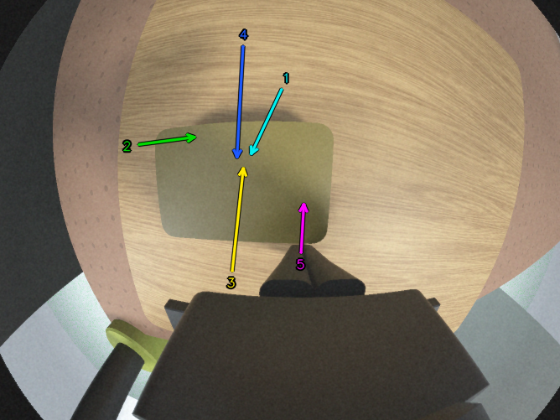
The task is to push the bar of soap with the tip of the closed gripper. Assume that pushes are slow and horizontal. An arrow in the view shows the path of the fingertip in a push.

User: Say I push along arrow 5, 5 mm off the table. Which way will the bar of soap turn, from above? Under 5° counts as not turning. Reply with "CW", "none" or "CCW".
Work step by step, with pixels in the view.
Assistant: The push goes from (301, 252) to (303, 204).
In the view, it goes mostly up.
The center of mass is at (241, 180).
The push's line passes right of the center of mass.
Pushing up, right of the center of mass, turns it counterclockwise.
Answer: CCW
